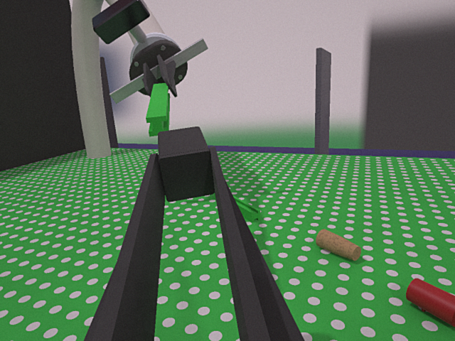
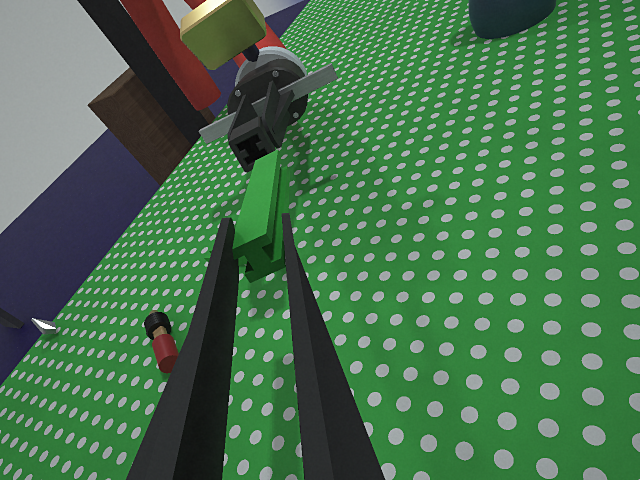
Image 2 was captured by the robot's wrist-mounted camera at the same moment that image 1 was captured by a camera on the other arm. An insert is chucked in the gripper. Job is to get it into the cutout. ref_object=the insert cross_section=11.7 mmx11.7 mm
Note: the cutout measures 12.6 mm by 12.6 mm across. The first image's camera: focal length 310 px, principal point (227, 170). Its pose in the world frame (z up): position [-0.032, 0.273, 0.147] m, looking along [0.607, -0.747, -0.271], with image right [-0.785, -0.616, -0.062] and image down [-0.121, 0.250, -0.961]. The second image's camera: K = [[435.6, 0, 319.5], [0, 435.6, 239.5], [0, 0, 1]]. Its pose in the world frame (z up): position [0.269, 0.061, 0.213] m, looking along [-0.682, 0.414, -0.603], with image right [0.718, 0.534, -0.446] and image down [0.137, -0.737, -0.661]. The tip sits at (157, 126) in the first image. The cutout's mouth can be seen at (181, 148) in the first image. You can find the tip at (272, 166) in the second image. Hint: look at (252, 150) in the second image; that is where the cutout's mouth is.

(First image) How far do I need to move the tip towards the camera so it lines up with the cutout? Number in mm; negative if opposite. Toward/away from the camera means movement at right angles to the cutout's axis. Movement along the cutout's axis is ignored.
2
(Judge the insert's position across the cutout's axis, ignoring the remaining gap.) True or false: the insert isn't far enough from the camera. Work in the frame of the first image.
False
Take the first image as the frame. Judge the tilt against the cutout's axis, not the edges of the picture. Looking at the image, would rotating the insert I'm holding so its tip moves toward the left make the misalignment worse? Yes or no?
Yes
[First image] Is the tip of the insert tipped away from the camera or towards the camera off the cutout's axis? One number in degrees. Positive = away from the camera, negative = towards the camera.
2
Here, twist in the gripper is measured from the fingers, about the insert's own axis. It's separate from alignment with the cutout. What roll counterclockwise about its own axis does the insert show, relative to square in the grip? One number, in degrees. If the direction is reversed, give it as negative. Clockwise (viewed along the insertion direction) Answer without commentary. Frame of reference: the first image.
24
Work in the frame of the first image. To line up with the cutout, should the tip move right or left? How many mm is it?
right, 11 mm
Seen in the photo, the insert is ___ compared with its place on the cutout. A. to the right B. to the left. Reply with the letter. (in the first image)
B
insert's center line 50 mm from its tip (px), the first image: (160, 102)
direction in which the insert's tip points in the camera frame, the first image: [0.15, 0.47, -0.87]
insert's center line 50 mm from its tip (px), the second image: (266, 207)
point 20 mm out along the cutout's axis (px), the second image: (251, 160)
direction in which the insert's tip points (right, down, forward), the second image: [-0.05, -0.45, 0.89]
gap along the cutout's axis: 43 mm
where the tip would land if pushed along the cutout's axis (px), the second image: (271, 143)
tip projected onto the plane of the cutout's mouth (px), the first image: (158, 154)
